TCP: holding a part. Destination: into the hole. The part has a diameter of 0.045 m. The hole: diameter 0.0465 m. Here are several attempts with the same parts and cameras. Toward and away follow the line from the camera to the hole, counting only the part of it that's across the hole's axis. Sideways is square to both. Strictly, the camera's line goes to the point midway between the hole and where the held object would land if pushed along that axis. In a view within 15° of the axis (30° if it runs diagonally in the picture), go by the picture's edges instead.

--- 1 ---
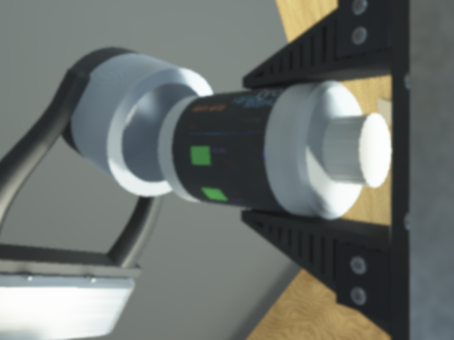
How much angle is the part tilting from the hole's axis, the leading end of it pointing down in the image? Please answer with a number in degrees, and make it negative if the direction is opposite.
18

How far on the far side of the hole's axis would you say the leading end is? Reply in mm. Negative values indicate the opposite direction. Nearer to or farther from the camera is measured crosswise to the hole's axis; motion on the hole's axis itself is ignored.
6.8

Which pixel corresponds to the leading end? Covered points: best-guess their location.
[196, 148]

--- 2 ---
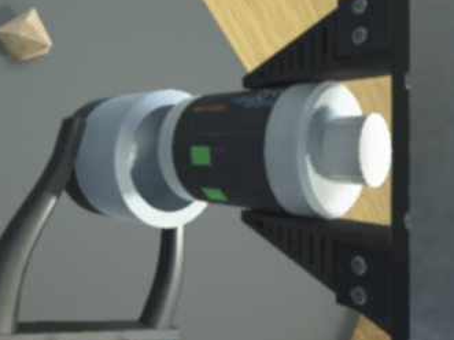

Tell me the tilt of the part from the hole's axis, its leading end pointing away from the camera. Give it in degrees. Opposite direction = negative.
0

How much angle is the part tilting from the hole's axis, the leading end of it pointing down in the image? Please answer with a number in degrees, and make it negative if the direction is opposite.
0

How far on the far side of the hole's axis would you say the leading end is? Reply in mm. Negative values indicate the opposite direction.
7.0

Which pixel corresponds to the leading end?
[196, 148]

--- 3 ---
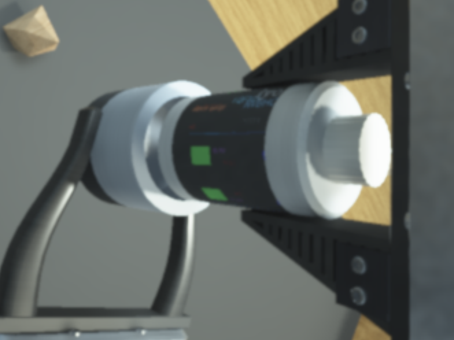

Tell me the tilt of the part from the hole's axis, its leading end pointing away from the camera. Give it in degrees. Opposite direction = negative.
0

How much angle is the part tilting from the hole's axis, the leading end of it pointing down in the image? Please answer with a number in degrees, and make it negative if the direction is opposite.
0

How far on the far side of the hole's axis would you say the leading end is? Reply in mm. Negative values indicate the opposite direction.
0.0

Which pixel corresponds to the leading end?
[196, 148]

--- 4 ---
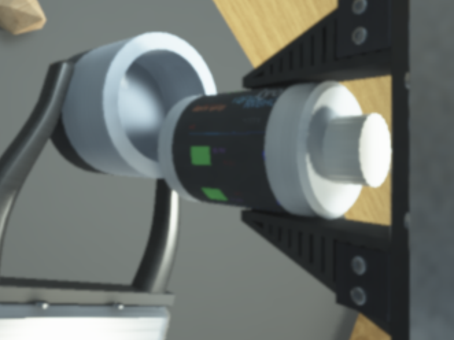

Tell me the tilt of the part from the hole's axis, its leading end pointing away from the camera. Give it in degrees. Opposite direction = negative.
0

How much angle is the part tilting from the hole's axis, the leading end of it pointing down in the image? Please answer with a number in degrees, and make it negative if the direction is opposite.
0

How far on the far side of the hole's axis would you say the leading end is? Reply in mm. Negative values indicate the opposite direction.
14.7

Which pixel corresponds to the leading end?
[196, 148]

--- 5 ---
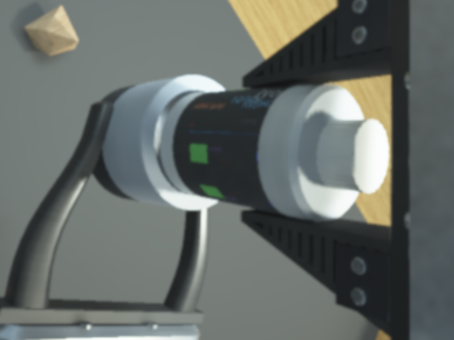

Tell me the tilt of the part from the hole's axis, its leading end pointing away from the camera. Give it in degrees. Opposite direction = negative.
1

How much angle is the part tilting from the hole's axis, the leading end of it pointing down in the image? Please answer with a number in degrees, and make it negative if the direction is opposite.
-3

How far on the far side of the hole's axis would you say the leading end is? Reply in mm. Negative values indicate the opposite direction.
0.0

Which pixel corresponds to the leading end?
[200, 144]

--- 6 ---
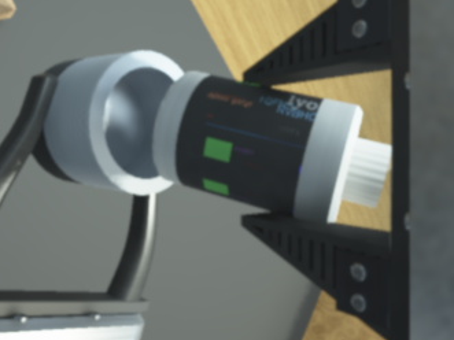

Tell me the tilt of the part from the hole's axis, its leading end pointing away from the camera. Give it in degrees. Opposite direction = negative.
-20

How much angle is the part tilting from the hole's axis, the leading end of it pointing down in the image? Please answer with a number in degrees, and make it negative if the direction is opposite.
-12

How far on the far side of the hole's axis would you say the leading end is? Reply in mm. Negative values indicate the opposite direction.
3.9

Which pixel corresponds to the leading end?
[178, 125]

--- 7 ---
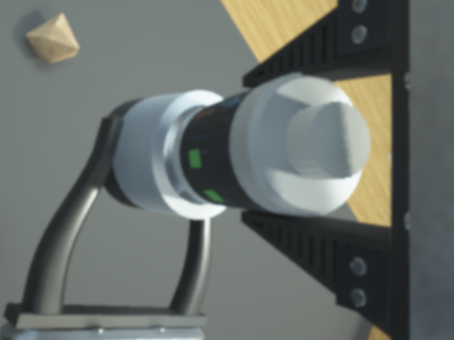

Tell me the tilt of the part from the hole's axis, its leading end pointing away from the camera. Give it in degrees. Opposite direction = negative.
19

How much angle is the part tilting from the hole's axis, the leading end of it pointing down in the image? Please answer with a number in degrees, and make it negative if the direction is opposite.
4

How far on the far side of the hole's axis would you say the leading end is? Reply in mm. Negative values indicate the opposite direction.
0.7

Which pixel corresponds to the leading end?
[218, 155]

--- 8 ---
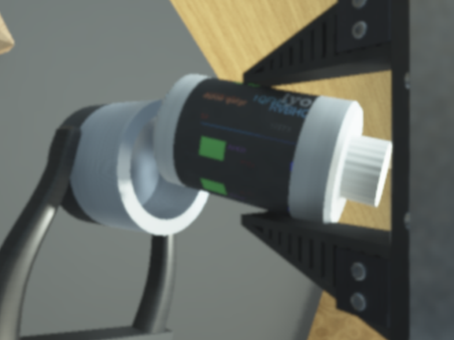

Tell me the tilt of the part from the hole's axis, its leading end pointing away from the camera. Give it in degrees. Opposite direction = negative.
-12

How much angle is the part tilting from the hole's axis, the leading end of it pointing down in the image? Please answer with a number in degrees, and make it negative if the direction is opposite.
-12

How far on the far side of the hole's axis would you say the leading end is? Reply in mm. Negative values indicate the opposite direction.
-4.9

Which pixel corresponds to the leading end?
[182, 128]
